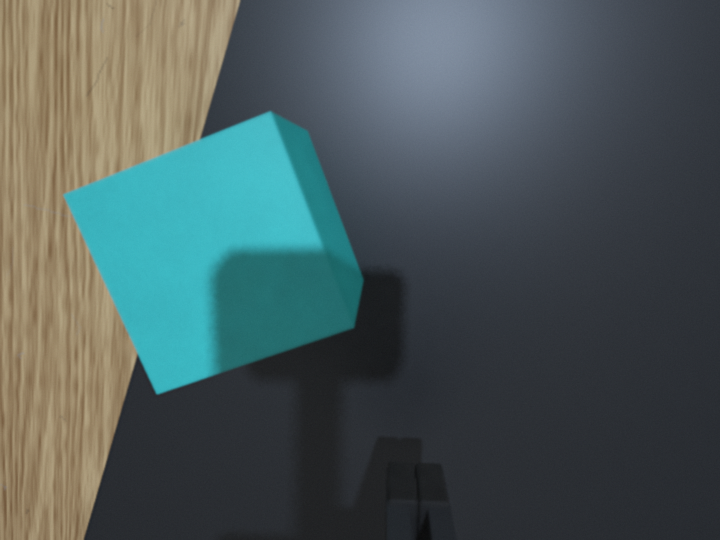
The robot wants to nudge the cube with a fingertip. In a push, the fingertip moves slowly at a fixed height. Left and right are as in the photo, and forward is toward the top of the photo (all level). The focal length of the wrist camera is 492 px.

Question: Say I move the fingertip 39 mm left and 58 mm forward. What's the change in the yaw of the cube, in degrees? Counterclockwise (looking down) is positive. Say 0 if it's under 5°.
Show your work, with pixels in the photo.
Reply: The push goes from (413, 496) to (267, 291).
In the photo, it goes mostly up.
The center of mass is at (242, 245). Projected to the push's height, it's at (235, 248).
The push's line passes through the center of mass.
Pushing up, through the center of mass, slides it with almost no turn.
Answer: 0

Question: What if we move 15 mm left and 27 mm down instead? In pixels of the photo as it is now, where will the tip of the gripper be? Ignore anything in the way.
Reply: (364, 443)

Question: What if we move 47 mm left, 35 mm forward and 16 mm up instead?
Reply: (219, 401)

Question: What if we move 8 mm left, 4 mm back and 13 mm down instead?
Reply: (384, 478)
